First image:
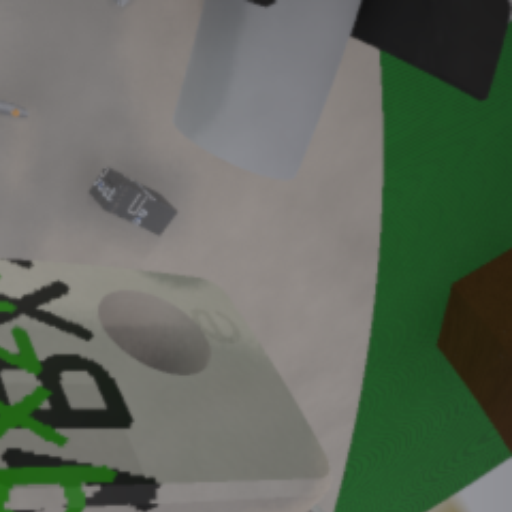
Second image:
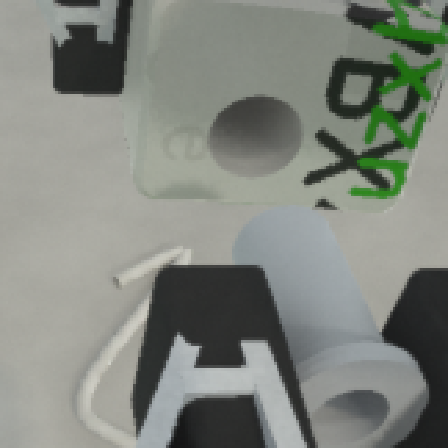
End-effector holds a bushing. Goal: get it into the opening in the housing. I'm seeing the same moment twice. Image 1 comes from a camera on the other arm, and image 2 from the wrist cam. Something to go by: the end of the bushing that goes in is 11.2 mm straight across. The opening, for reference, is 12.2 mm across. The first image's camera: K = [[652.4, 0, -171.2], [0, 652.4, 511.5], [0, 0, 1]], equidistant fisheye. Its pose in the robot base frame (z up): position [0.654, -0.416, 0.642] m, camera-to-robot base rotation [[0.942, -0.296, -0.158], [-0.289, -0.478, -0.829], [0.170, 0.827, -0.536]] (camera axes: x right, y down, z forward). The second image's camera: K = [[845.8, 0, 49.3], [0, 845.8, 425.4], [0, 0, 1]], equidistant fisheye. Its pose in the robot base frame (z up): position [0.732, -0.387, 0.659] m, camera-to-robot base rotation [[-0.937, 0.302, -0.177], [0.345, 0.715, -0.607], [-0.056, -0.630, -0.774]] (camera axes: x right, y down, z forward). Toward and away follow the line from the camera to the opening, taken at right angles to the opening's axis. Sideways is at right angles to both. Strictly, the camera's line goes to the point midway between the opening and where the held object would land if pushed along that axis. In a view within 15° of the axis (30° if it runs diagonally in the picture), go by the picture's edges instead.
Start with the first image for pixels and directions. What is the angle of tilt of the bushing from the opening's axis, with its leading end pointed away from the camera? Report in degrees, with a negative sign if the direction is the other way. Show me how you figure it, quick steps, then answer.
If it were straight, the bushing would be seen about 75° from end-on
It's seen about 73° from end-on
Its rear end leans 75 - 73 = 2° nearer to the camera, so its leading end points further from the camera
=> 2
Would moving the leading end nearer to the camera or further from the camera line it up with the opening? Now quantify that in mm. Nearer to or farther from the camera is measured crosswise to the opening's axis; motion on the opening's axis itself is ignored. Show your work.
The first image: leading end at (235, 143), opening at (155, 329)
The second image: leading end at (282, 247), opening at (256, 137)
Let g be the gap along the axis, d the offset away from the first image's camera, and s the offset to the right in the first image
s ≈ -0.3 mm
In the first image it looks 17.8 mm out along the axis: 0.84 g + 0.54 d = 17.8
In the second image it looks -1.5 mm across the axis (right is positive): -0.93 d - 0.36 s = -1.5
Solving: g = 20.1 mm, d = 1.7 mm
=> 1.7 mm nearer
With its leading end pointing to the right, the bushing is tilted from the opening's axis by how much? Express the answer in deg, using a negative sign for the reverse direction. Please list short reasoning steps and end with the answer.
Leading end at (235, 143)
10 mm back along its center line: (271, 36)
If it were straight, that would be at (275, 37)
The difference has a component of 4.9 px to the left
At about 13.29 px/mm, that's 4.9 / 13.29 = 0.4 mm
Its rear end leans asin(0.4 / 10) = 2° that way, so its leading end points to the right
=> 2
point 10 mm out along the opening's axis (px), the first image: (195, 246)
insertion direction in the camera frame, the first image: [-0.04, 0.55, 0.84]
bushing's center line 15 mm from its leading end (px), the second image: (322, 346)
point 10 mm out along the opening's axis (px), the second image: (273, 183)
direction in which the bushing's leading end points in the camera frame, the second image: [-0.07, -0.77, 0.63]
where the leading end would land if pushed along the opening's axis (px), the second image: (247, 147)
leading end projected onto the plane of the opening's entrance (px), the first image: (156, 320)
